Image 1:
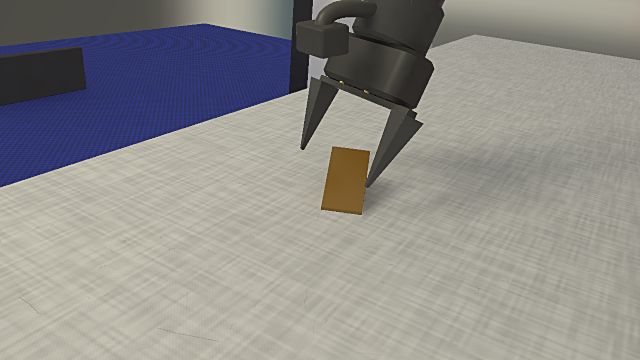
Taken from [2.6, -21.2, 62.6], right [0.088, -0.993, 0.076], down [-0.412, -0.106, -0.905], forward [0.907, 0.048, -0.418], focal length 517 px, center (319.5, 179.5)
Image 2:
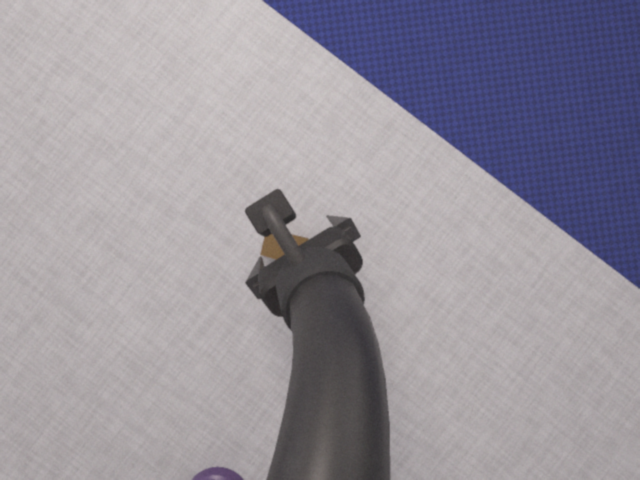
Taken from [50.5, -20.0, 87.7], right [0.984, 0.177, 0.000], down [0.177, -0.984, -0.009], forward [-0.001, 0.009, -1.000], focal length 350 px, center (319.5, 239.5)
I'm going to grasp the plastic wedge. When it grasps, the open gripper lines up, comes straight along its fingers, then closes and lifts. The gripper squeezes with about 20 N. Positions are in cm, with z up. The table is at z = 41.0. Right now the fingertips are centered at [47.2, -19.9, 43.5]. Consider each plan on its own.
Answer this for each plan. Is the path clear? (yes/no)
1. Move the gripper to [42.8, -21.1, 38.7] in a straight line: no
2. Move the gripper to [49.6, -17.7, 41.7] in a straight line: no
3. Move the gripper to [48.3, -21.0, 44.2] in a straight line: yes
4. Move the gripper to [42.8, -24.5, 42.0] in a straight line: no
